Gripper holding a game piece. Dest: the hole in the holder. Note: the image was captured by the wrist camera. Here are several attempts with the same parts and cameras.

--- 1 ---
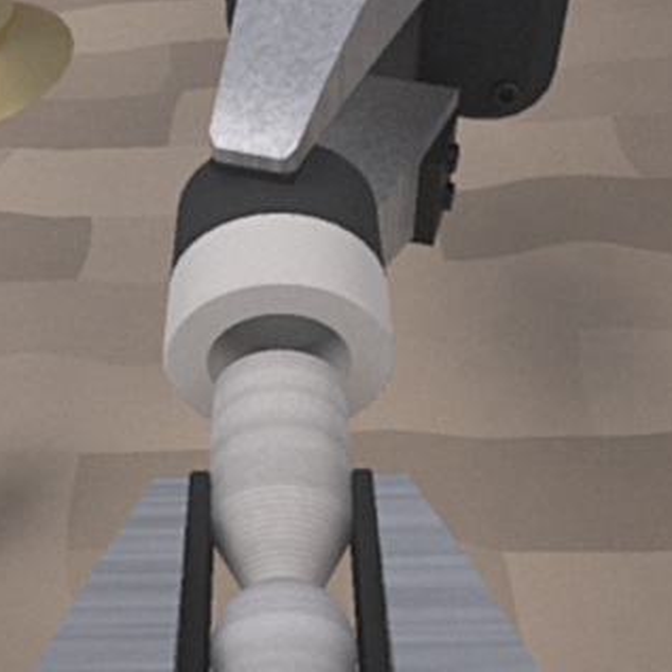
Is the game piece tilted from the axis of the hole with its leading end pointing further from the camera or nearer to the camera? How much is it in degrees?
0.0°
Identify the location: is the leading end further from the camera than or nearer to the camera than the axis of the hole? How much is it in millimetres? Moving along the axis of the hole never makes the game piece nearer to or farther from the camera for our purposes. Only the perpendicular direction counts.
0.0 mm

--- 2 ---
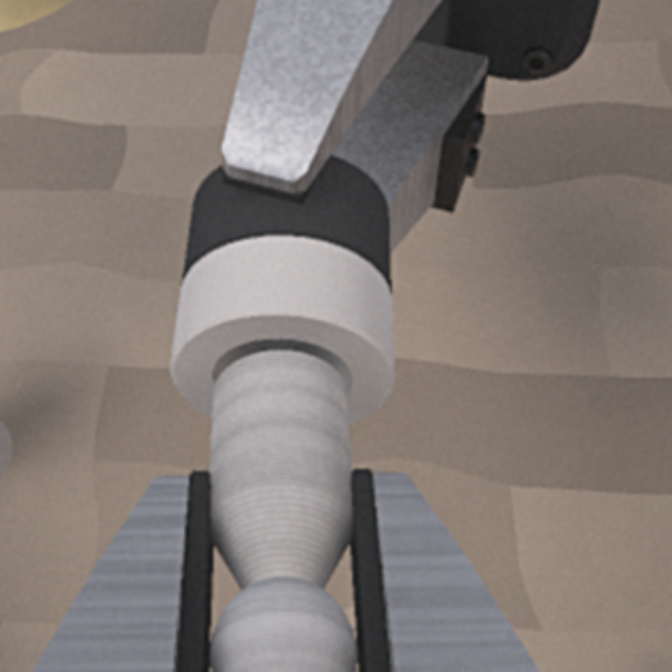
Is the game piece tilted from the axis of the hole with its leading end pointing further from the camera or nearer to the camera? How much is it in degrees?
8.0° further
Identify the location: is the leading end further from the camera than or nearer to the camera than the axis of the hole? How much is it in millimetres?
4.9 mm nearer

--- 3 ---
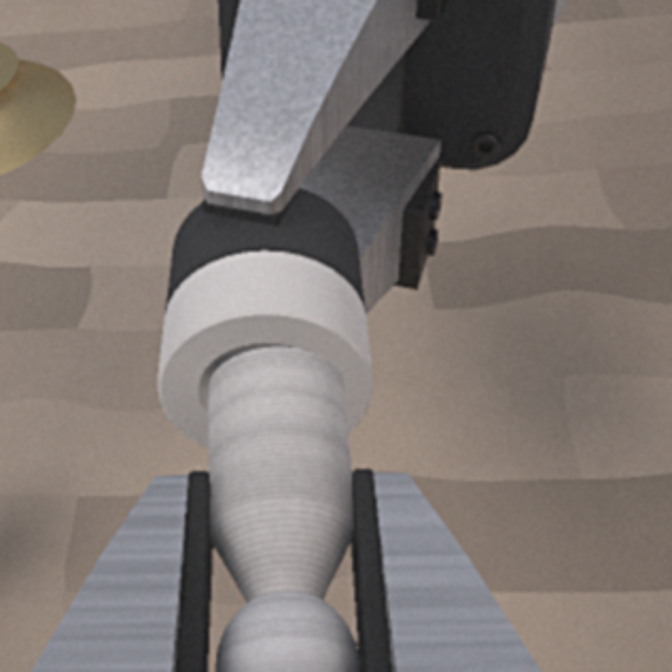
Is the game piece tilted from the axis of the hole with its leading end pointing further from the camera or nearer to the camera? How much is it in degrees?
11.5° nearer
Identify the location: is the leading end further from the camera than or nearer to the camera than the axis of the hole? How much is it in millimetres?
10.2 mm nearer

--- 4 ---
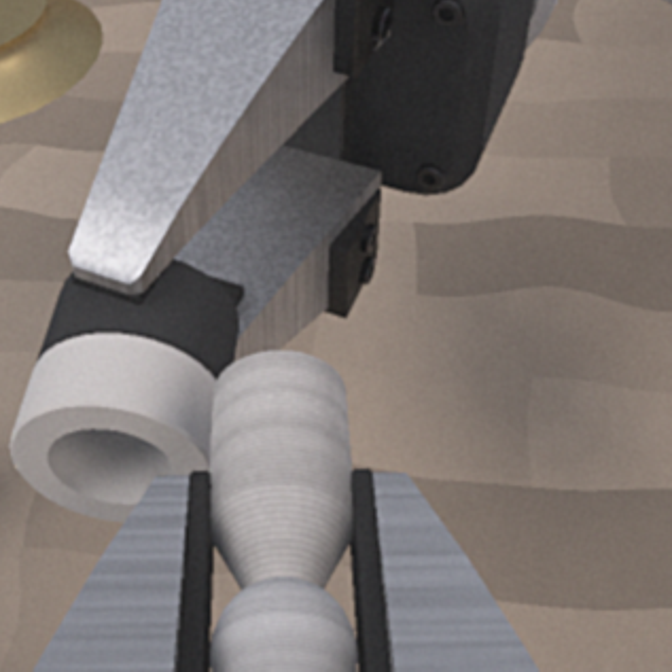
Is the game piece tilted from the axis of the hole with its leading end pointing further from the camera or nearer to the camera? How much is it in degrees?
3.9° further
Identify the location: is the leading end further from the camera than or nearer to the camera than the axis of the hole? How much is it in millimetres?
22.7 mm nearer
